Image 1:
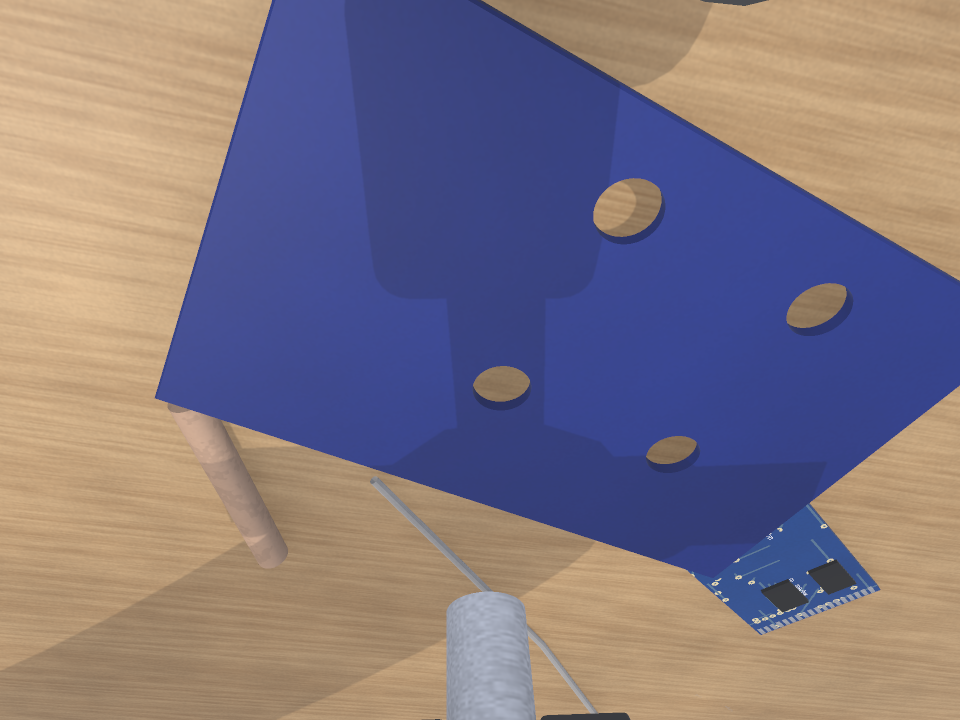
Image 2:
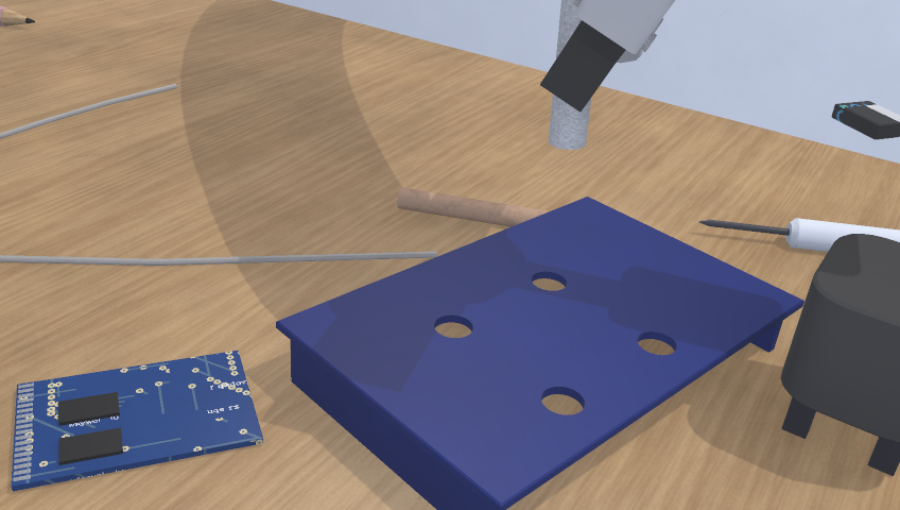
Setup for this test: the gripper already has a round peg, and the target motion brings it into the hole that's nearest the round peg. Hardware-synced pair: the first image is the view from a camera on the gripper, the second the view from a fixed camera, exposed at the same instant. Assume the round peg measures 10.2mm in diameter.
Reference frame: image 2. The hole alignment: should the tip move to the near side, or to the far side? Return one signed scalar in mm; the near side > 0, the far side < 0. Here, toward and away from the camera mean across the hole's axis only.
4.4
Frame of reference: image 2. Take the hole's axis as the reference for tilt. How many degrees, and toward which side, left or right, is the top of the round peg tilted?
2 degrees, left
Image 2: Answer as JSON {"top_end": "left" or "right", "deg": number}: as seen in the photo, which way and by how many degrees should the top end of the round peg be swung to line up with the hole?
{"top_end": "right", "deg": 2}
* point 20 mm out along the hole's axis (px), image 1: (508, 474)
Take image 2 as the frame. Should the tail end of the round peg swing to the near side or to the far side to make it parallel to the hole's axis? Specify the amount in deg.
1° to the far side
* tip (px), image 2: (567, 142)
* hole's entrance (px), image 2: (549, 281)
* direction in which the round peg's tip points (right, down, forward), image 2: [-0.03, 0.86, 0.50]
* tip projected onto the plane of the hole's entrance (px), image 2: (547, 273)
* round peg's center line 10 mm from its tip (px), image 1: (489, 693)
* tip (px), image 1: (485, 612)
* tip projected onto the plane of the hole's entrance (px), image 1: (478, 395)
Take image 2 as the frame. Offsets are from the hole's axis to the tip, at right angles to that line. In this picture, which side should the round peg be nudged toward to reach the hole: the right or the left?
It should be nudged toward the right.
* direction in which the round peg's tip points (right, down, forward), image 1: [-0.04, -0.65, 0.76]
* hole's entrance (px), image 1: (502, 388)
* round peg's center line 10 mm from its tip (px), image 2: (570, 107)
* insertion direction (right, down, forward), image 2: [-0.07, 0.86, 0.50]
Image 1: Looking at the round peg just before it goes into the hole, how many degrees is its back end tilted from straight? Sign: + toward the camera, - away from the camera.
-2°
